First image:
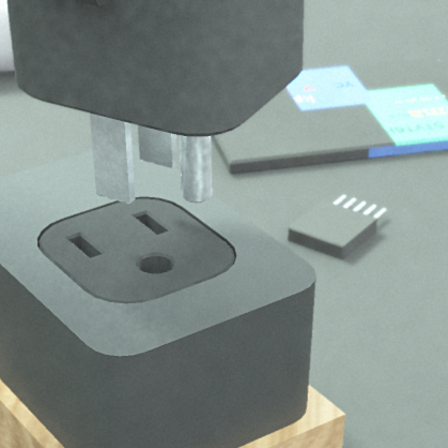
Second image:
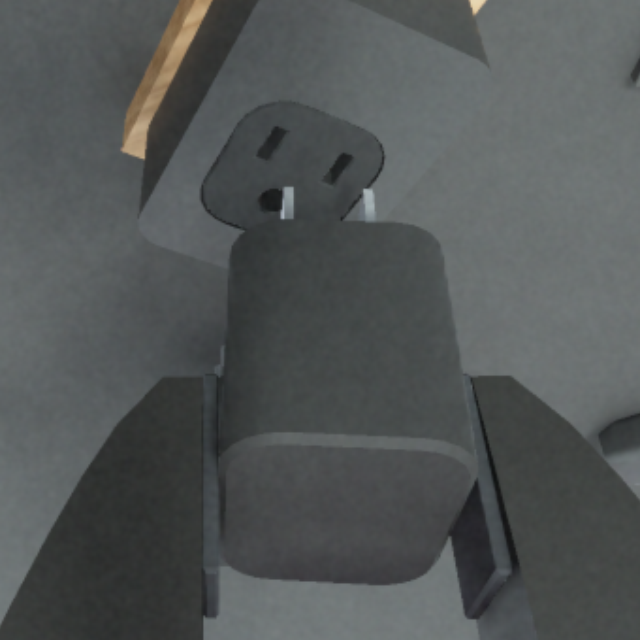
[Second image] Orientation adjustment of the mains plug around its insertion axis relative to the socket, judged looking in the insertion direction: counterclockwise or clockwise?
clockwise
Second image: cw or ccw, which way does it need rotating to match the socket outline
cw
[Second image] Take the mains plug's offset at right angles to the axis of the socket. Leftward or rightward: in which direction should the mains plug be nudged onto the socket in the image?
Leftward
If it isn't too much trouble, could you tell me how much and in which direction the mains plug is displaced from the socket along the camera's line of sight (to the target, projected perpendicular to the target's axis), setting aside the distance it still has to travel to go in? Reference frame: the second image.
3 mm away from the camera
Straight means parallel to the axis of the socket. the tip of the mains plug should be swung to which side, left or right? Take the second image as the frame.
left
